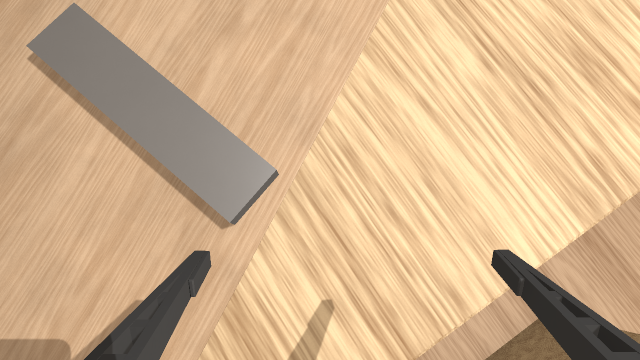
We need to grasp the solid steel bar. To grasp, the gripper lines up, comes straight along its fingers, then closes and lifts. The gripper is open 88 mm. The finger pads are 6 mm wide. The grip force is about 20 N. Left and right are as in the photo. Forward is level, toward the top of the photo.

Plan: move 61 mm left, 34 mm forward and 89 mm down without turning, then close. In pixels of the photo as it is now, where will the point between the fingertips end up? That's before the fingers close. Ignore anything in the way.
(228, 196)

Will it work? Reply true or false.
false
